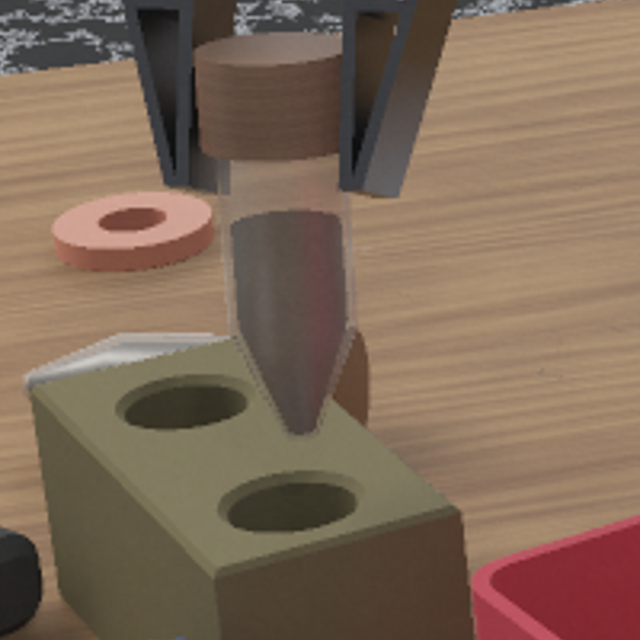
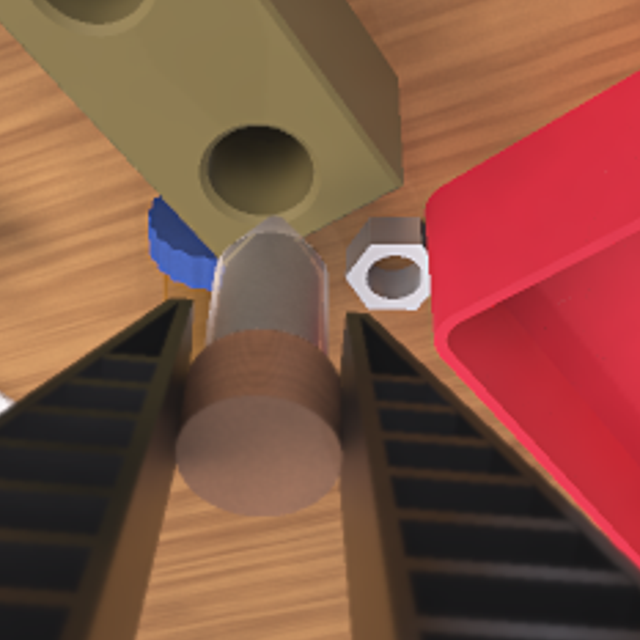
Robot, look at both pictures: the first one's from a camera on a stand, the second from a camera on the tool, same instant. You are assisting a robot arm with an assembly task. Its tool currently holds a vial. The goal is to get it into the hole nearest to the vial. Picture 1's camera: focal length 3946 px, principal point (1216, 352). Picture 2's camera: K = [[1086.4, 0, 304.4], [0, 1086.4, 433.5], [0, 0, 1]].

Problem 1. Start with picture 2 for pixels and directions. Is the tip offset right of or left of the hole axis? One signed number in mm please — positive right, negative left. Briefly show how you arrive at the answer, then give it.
Tip at (275, 227), hole at (260, 176)
Gap along the axis ≈ 11.7 mm
Pushed straight in, it lands at (278, 187)
Its miss has a component of 19.1 px right
Scale that way ≈ 5.57 px/mm
Offset = 19.1 / 5.57 = 3.4 mm
Final answer: 3.4
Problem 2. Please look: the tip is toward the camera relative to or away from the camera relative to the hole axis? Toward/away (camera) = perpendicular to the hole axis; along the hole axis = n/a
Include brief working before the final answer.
Picture 2: tip at (275, 227), hole at (260, 176)
Picture 1: tip at (301, 435), hole at (291, 501)
Let g be the gap along the axis, d the offset away from picture 2's camera, and s the offset to the right in picture 2
s ≈ 3.4 mm
In picture 2 it looks 8.2 mm out along the axis: 0.58 g + 0.82 d - 0.01 s = 8.2
In picture 1 it looks 9.4 mm out along the axis: 0.91 g - 0.39 d - 0.15 s = 9.4
Solving: g = 11.7 mm, d = 1.8 mm
Final answer: Away
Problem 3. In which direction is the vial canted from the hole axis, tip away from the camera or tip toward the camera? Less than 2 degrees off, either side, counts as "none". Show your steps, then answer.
Tip at (275, 227)
50 mm back along its center line: (261, 417)
If it were straight, that would be at (258, 445)
The difference has a component of 26.4 px toward the camera
At about 4.71 px/mm, that's 26.4 / 4.71 = 5.6 mm
Its back end leans asin(5.6 / 50) = 6° that way, so its tip points away from the camera
Final answer: Away
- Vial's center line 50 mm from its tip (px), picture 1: (277, 106)
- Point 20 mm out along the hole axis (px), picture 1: (277, 378)
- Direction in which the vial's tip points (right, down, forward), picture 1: [0.00, 0.96, 0.29]
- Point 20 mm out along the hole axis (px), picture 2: (253, 247)
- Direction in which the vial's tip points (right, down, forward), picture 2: [0.02, -0.67, 0.74]
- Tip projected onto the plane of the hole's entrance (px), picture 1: (310, 507)
